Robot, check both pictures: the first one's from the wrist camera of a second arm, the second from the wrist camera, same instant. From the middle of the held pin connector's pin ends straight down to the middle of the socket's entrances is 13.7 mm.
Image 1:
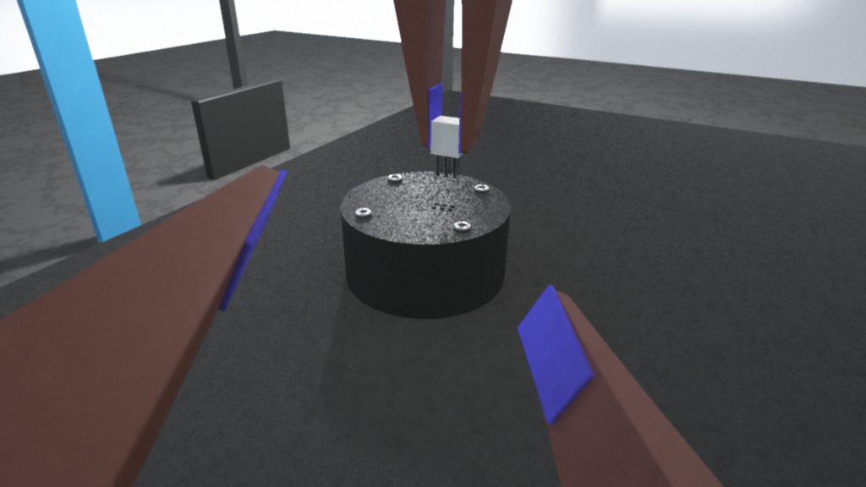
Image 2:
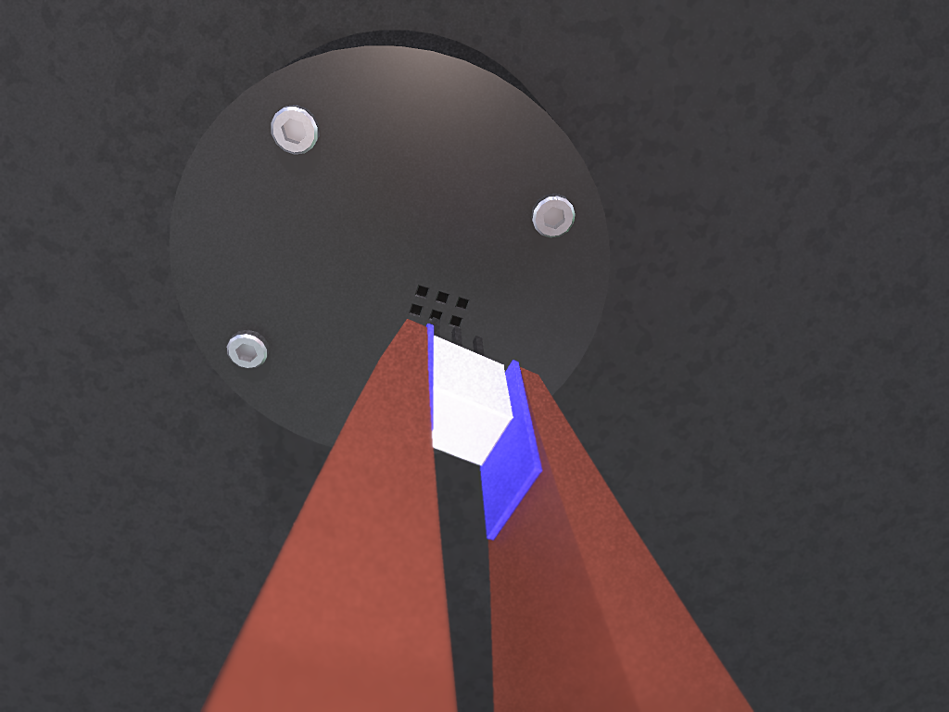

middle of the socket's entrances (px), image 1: [443, 207]
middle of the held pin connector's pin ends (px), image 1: [447, 175]
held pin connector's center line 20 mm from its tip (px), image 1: [449, 126]
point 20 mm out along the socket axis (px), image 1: [444, 161]
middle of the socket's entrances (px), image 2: [439, 307]
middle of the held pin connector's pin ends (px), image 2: [451, 339]
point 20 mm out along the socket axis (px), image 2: [440, 367]
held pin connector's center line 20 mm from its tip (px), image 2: [454, 415]
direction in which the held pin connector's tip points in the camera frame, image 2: [-0.05, -0.49, 0.87]
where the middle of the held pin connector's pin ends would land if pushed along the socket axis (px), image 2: [449, 301]
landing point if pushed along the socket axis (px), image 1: [447, 206]
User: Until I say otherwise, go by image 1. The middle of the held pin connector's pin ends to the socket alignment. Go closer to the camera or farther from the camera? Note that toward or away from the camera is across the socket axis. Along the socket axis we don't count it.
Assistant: closer
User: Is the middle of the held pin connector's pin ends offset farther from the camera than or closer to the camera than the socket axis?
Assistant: farther
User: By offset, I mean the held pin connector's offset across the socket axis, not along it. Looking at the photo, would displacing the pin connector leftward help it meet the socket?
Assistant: Yes
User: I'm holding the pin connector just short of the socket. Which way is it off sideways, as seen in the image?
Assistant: Right.
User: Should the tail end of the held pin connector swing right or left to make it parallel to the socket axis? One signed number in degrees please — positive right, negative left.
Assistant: 0
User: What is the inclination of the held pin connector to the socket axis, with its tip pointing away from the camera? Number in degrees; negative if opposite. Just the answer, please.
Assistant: 0
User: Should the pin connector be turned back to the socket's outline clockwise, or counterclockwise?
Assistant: counterclockwise
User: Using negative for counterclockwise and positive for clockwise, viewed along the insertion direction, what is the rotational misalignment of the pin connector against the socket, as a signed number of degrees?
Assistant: +8°
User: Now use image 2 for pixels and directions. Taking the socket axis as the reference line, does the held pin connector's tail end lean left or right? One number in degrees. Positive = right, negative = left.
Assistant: 0
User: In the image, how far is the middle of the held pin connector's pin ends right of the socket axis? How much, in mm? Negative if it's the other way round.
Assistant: 1.7
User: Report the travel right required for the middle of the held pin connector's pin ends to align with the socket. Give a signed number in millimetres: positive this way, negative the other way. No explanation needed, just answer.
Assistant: -1.7
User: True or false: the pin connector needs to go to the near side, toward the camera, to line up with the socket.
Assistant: False
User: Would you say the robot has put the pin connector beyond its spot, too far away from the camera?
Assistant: No
